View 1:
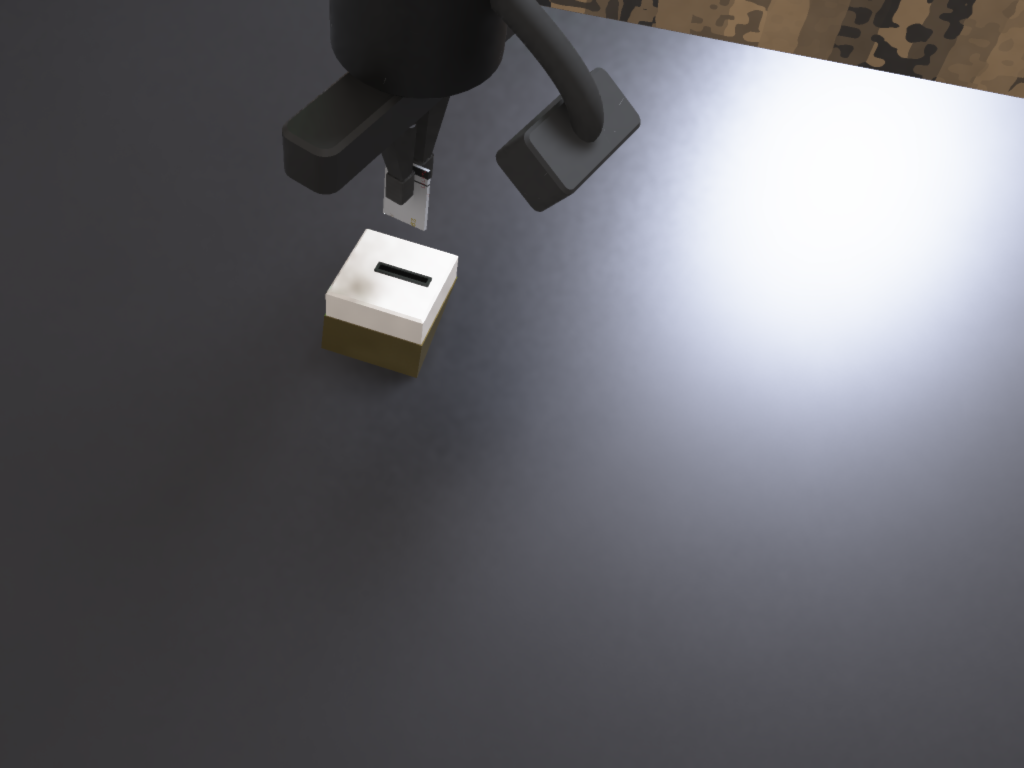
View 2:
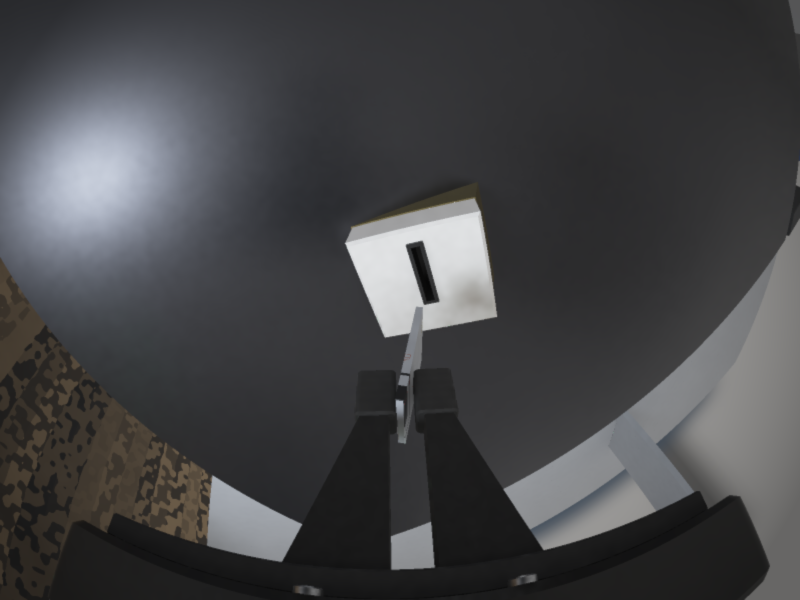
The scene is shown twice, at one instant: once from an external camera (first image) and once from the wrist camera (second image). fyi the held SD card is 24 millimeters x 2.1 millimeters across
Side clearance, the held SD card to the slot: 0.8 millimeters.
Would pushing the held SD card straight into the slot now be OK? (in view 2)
Not yet. Tilt the held SD card's back end 7° to the right and 5° toward the viewer, pivoting on its leading end. Twist it 15° anticlockwise, as seen from its back end. Shift the held SD card 1.3 mm to the right and 1.9 mm toward the viewer. Then guide it straight in.
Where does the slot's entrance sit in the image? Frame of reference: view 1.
(403, 273)
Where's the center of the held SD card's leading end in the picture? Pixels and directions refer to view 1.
(404, 221)
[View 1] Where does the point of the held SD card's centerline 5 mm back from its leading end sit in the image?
(405, 212)
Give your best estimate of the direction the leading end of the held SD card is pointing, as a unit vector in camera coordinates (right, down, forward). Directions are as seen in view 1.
[-0.11, 0.76, 0.64]
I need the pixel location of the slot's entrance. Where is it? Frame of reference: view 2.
(423, 275)
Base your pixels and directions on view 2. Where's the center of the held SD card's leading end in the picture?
(419, 334)
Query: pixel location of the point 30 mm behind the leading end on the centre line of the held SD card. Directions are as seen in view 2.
(402, 417)
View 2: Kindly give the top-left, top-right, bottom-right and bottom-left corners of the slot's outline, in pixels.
(410, 248), (419, 246), (435, 299), (426, 301)
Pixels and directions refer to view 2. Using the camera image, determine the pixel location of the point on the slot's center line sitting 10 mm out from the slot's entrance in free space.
(423, 289)
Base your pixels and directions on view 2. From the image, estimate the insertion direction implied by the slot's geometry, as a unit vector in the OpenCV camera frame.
[0.06, -0.59, 0.81]
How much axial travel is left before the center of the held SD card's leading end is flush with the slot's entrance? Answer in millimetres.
32.4 mm
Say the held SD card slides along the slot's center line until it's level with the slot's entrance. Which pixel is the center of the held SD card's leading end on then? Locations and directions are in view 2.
(420, 279)
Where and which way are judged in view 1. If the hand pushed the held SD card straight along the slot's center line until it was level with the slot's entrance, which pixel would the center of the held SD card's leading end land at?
(401, 270)
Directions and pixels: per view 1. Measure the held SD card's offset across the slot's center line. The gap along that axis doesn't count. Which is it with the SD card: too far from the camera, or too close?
Too far from the camera, 2.1 mm.
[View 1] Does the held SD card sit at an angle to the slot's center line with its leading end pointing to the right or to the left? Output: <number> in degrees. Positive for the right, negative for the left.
0
